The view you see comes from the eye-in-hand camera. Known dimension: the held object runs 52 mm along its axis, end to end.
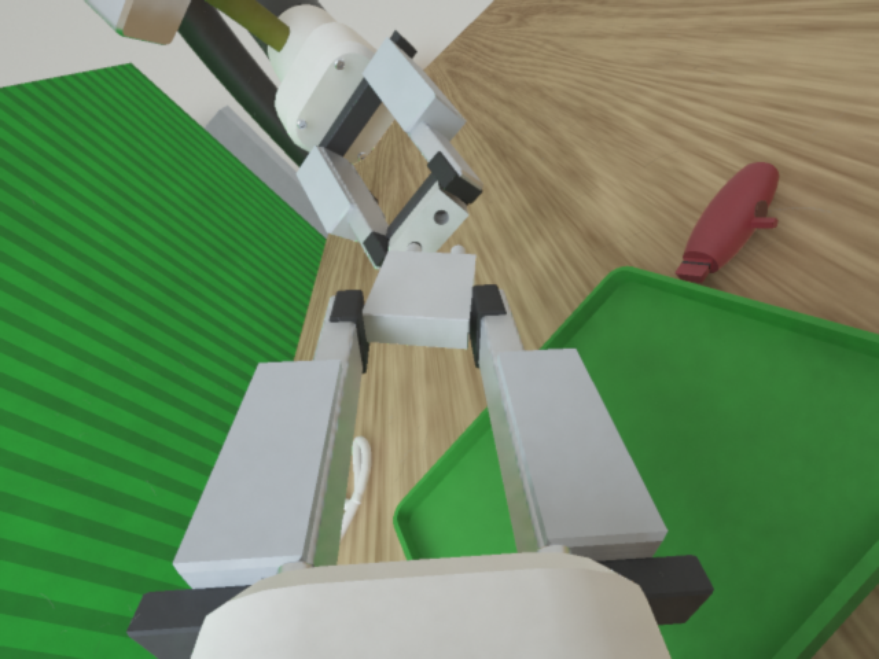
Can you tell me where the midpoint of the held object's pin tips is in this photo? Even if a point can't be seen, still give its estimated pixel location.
(436, 250)

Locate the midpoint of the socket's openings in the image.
(427, 233)

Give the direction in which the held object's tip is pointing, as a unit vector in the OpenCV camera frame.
[0.12, -0.63, 0.77]

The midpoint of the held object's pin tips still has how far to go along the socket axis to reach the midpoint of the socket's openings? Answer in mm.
14.1 mm

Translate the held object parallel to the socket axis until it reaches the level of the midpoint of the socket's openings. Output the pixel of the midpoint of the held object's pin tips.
(434, 236)

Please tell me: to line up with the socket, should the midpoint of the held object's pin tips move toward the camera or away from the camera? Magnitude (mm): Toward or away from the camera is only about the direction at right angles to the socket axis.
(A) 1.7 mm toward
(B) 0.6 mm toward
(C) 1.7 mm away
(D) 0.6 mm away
A

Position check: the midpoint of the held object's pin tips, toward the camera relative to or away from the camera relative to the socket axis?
Away

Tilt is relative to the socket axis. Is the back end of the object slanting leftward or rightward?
It slants leftward.

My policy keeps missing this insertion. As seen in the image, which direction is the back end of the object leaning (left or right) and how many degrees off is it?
Left, 10 degrees

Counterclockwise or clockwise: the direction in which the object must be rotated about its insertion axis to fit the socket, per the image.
counterclockwise

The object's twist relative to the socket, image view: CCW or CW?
CW

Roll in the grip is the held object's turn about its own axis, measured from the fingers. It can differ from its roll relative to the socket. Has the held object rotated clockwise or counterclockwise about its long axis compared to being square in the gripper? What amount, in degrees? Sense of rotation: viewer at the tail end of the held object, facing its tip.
0 degrees

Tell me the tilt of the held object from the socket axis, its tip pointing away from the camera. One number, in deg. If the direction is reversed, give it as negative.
-4

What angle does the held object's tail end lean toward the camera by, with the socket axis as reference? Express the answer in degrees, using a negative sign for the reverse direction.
-4

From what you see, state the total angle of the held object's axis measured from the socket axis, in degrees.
10 degrees
